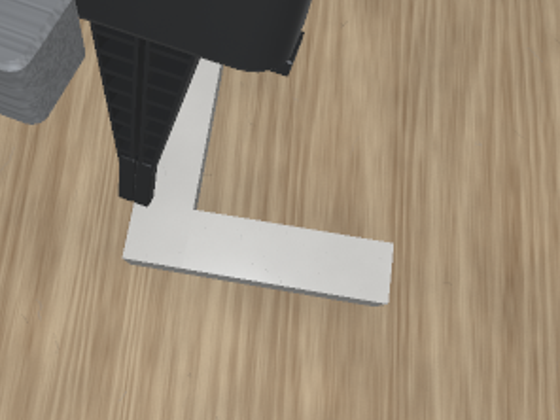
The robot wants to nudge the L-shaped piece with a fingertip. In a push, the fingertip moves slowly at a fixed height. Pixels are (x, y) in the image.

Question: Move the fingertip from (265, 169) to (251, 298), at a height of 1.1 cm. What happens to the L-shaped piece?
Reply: It slides, and turns clockwise by about 15° (seen from above).
